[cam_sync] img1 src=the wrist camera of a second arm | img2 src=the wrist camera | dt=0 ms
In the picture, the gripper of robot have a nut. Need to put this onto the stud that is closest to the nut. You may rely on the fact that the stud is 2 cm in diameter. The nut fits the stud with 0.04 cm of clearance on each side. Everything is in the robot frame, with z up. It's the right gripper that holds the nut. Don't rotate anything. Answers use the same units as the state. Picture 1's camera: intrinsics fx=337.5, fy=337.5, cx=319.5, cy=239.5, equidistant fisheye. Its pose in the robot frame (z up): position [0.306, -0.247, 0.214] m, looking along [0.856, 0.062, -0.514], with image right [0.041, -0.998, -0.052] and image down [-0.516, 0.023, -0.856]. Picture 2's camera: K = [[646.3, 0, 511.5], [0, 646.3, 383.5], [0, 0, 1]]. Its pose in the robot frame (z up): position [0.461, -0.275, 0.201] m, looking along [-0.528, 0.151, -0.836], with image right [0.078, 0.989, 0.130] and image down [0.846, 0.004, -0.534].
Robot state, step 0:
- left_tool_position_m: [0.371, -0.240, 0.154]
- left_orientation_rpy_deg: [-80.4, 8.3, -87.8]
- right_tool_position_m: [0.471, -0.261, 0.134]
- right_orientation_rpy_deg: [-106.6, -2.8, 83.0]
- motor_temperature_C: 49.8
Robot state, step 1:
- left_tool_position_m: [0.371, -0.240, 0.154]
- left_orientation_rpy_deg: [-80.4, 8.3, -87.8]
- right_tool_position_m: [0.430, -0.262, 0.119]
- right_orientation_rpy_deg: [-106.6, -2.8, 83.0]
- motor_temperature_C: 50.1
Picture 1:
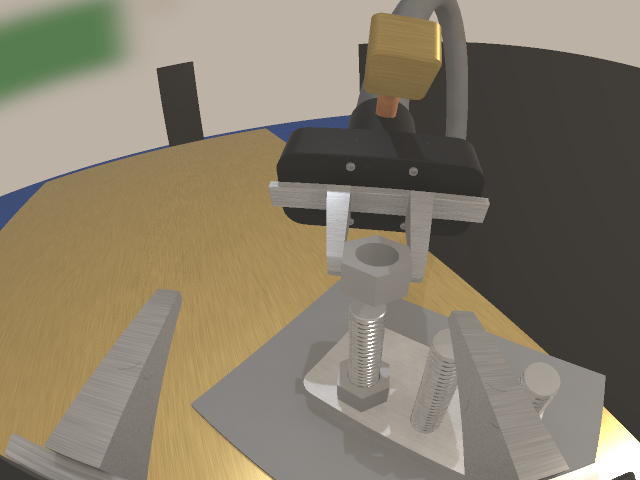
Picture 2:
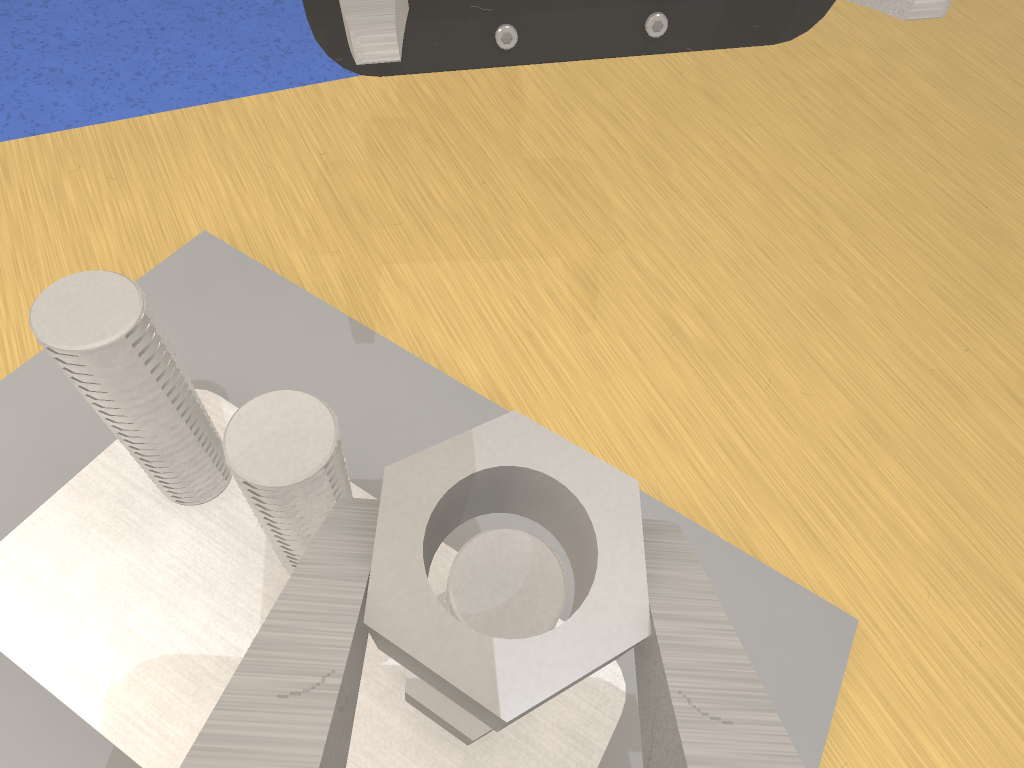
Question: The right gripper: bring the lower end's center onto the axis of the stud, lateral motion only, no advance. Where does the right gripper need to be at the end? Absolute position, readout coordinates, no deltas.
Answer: [0.427, -0.259, 0.119]
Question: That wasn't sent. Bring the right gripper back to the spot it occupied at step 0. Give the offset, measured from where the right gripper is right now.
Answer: [0.041, 0.001, 0.015]
